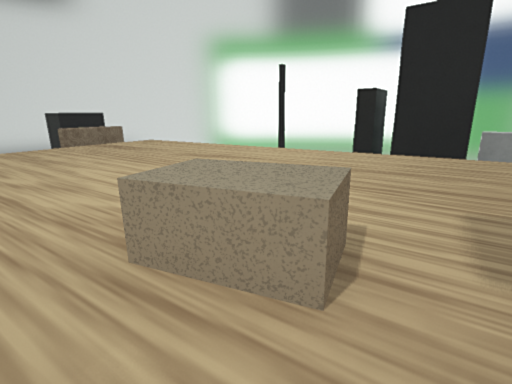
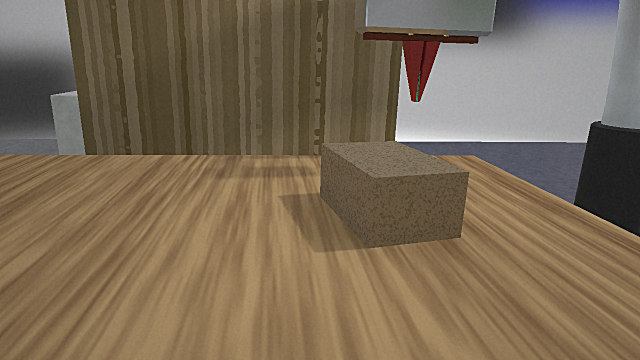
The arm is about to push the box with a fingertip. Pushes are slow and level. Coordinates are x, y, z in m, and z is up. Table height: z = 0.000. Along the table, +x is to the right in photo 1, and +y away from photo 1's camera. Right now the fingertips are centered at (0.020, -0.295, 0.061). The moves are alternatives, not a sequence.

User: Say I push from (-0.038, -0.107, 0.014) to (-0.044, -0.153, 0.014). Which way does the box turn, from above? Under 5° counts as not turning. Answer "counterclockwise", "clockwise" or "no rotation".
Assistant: clockwise

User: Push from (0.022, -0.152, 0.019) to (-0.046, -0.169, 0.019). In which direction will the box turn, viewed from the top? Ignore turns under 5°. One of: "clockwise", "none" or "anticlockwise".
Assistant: clockwise

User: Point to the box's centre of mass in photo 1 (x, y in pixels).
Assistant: (242, 214)

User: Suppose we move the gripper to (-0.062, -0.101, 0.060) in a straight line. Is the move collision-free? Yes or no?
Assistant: Yes

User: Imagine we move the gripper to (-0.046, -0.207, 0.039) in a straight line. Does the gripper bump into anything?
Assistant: No

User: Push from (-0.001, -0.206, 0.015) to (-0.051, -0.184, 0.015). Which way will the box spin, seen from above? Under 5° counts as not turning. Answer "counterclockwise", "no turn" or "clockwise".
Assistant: clockwise

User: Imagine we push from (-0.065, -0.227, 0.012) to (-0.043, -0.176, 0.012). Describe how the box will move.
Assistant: It slides, and turns counterclockwise by about 20° (seen from above).

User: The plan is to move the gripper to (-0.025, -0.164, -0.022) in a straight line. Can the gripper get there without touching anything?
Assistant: No

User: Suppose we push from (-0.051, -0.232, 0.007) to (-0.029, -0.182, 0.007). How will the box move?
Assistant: It slides, and turns counterclockwise by about 20° (seen from above).

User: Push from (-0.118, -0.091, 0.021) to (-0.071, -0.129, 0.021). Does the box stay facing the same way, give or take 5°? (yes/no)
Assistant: no
